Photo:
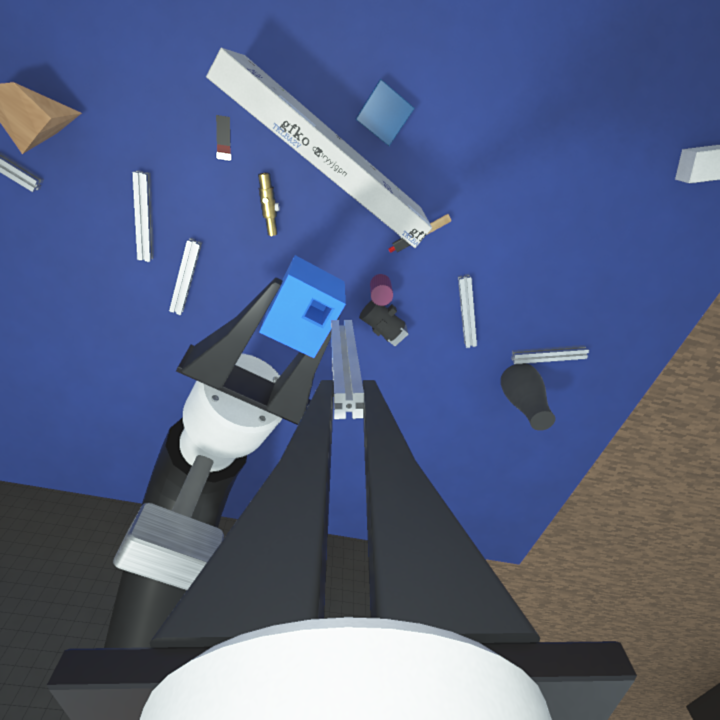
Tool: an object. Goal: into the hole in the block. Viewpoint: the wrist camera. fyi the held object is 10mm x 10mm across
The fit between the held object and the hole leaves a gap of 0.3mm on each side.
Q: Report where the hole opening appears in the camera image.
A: [317, 313]
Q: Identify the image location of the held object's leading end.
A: [341, 329]
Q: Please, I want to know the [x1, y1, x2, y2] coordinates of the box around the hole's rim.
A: [304, 300, 332, 326]
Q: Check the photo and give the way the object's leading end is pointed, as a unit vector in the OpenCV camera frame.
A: [-0.07, -0.43, 0.90]
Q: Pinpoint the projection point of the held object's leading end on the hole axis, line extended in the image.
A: [316, 323]
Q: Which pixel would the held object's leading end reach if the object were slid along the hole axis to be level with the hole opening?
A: [341, 319]
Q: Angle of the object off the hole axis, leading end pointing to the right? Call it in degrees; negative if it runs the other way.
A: -1
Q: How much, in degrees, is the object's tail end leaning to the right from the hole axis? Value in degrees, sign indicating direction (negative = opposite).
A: 1
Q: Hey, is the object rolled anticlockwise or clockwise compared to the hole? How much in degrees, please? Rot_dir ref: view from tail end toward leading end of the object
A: 29 degrees anticlockwise
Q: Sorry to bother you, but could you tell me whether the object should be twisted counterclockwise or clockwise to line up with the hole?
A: Clockwise
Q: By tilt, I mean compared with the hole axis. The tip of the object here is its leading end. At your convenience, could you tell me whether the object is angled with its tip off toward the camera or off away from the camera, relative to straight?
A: Away
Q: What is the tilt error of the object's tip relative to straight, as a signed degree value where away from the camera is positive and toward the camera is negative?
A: +3°
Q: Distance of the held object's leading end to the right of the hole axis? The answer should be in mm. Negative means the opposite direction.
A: 12.0
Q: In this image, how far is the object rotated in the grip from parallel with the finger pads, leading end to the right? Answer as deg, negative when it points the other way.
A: -3
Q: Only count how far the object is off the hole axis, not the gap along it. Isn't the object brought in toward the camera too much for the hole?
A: No
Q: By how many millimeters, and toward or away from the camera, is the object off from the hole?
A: 2.7 mm away from the camera.
